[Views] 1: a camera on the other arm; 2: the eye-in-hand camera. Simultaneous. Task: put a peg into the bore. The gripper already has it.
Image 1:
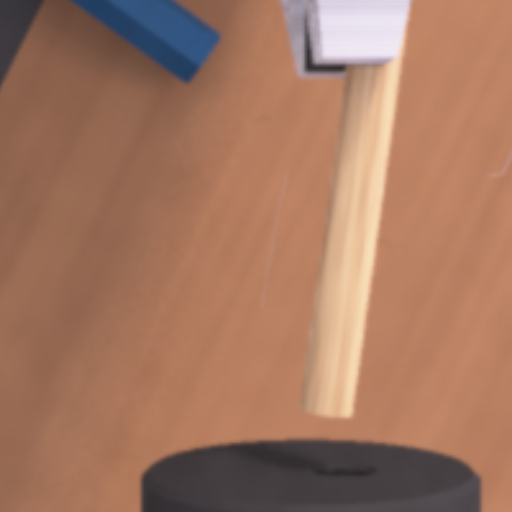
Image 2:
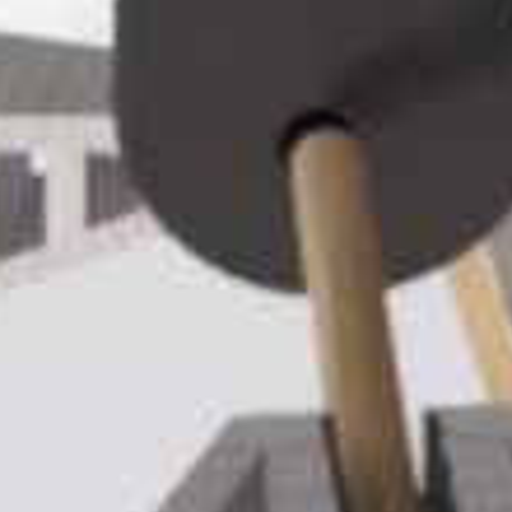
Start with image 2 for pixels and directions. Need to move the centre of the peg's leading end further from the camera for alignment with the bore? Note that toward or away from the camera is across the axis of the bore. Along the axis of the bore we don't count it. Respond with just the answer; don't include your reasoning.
yes
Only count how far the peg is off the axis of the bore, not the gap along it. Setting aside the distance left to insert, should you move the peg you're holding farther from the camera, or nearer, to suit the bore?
Farther
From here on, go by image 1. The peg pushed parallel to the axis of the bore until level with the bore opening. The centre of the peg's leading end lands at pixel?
(325, 469)
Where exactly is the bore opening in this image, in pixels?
(342, 469)
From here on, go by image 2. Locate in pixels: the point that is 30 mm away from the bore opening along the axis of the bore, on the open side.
(366, 408)
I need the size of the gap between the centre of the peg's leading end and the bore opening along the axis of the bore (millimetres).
5.0
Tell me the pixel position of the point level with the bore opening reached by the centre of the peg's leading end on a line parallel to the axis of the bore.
(321, 124)
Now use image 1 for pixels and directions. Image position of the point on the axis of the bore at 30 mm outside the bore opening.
(343, 119)
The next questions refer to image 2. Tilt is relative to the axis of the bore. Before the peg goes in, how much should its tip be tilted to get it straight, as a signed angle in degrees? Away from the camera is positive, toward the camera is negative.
+8°
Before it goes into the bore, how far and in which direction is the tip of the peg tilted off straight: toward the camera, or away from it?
8° toward the camera
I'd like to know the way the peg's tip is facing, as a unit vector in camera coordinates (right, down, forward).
[-0.05, -0.41, 0.91]
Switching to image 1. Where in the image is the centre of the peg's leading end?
(325, 412)
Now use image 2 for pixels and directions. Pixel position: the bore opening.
(319, 144)
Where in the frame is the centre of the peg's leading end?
(327, 160)
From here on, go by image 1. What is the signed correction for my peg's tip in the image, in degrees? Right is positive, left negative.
8°
